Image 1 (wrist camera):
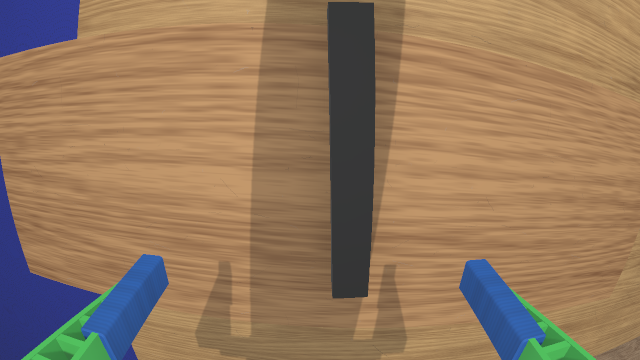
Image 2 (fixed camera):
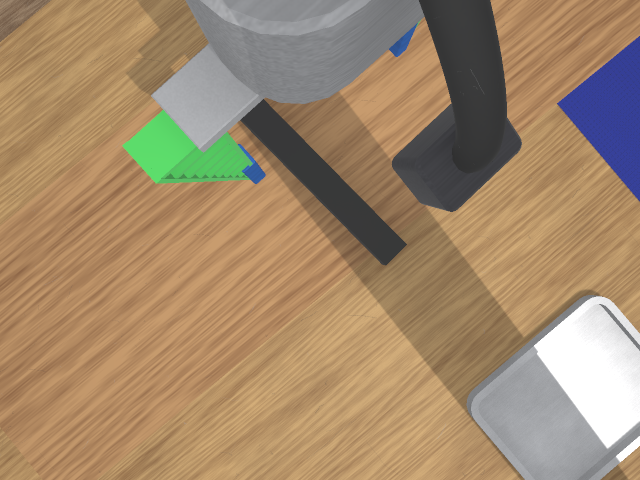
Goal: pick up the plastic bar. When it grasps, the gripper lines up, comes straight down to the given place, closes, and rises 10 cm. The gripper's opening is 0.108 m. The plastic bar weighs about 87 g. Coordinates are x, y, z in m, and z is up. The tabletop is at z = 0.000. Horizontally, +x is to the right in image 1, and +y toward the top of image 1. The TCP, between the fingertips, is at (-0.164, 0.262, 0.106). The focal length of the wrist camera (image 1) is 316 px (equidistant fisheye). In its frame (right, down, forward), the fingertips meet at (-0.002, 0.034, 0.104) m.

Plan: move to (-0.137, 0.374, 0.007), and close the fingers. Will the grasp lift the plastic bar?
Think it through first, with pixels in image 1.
Open fingertips: (268, 2) and (447, 13)
Their height above the table: 0.007 m
Way in: clear.
The fingers overlap it by 0.014 m from their tips.
Width at the pads: 0.024 m
Once gripped, the pads press on it head-on.
Weight: about 87 g
Center of mass: (351, 163), 0.093 m horizontally from the middle of where it's gripped
The pads can hold that.
Answer: Yes
